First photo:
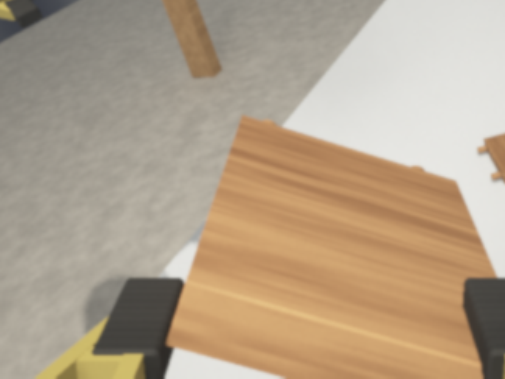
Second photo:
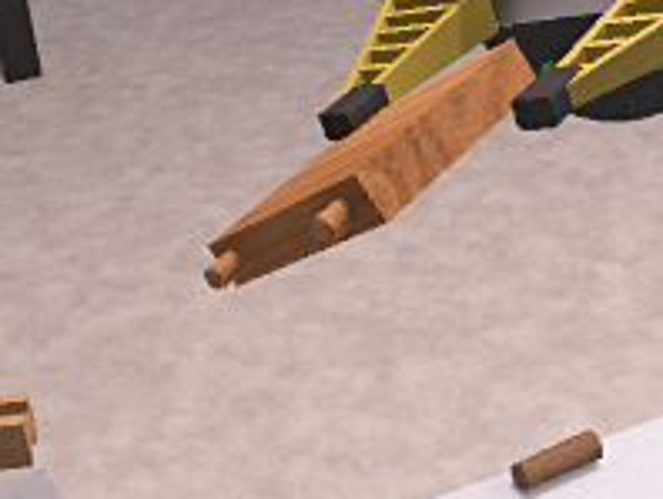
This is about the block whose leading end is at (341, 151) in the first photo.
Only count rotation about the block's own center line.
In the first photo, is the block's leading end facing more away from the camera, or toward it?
away
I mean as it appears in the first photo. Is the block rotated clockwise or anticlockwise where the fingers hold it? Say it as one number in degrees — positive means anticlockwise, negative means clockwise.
-18
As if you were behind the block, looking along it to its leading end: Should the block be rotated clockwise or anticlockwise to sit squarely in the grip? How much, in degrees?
18 deg anticlockwise
